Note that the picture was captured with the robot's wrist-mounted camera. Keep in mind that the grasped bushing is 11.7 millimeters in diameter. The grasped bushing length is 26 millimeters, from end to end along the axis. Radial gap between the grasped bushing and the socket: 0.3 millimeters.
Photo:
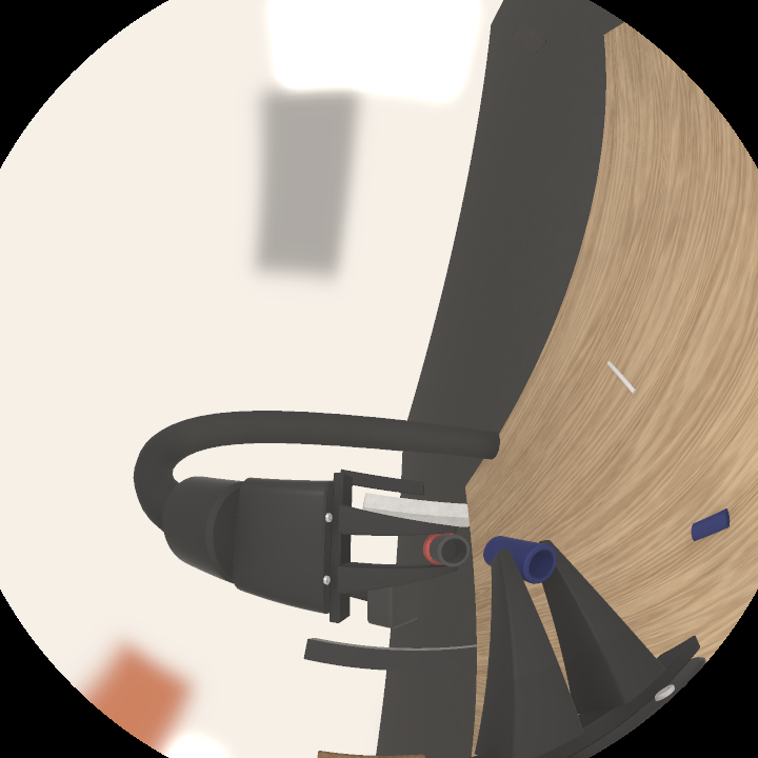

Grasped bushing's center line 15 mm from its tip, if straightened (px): (520, 553)
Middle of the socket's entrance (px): (454, 551)
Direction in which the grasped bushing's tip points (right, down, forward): [-0.07, 0.41, 0.91]
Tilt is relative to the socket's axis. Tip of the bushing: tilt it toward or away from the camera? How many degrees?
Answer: Away, 3°
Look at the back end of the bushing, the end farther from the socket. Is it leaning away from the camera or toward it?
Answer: Away
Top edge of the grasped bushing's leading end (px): (502, 535)
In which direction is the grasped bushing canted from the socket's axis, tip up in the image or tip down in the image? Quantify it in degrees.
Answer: Up, 7°
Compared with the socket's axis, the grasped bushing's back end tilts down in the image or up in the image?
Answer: Down
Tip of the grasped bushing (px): (498, 551)
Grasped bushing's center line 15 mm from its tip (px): (520, 558)
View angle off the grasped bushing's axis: 31°
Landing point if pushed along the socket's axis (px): (466, 548)
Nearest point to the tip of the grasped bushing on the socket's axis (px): (483, 556)
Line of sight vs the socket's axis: 19°
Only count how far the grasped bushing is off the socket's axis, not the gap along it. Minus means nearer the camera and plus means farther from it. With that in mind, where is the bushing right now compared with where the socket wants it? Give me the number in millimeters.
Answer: +5 mm
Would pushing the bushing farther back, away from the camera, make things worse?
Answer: Yes
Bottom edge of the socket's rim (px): (451, 563)
